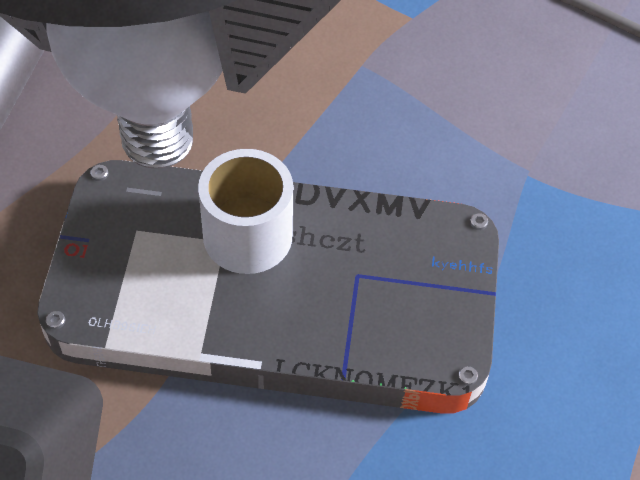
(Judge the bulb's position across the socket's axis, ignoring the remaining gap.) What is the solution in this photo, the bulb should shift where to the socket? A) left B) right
B

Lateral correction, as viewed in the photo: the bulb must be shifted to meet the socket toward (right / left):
Right

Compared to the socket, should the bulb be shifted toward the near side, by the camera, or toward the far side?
Toward the near side, 10.3 mm.

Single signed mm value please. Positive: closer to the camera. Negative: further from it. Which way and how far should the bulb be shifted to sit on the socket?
10.3
